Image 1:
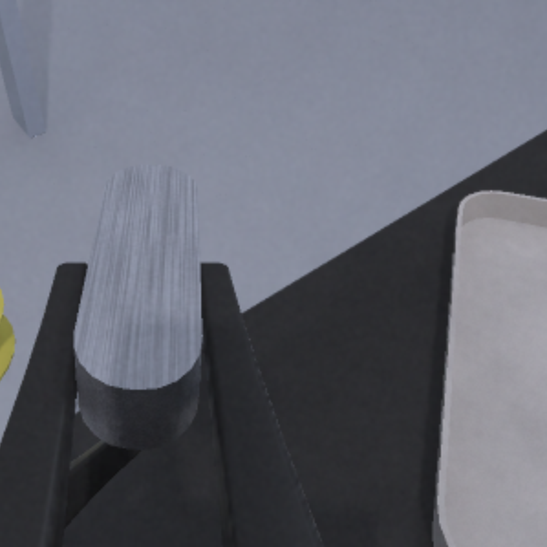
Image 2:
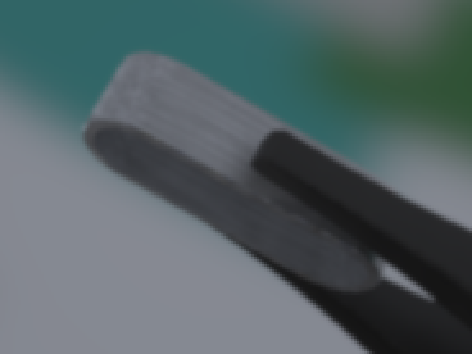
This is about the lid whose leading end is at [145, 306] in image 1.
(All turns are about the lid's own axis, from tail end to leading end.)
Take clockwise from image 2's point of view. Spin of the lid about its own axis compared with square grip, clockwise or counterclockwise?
Counterclockwise

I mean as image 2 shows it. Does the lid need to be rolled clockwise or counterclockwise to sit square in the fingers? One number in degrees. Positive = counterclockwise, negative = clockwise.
-4

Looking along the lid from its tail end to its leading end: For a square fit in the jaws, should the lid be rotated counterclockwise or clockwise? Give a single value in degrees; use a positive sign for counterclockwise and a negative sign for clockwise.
4

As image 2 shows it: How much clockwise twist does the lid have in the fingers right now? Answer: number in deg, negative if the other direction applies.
-4
